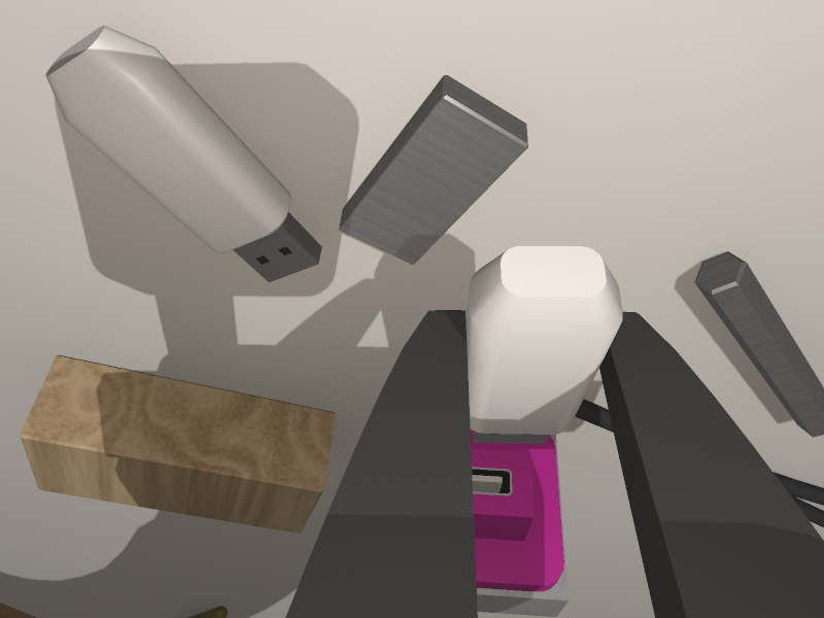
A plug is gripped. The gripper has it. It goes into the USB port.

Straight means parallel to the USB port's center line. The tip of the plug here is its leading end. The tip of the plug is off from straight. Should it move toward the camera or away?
toward
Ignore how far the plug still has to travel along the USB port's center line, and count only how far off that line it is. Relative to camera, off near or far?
Near
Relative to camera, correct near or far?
Far
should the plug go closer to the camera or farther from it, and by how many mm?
farther from the camera, 5.4 mm
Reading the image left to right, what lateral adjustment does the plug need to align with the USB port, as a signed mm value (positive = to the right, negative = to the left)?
-3.0 mm
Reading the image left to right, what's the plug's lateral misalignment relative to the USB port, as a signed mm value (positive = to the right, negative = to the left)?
+3.0 mm
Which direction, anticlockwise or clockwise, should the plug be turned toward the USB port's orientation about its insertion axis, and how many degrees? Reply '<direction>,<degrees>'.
clockwise,2
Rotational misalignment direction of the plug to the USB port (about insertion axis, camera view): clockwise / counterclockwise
counterclockwise
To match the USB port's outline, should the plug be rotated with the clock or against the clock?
with
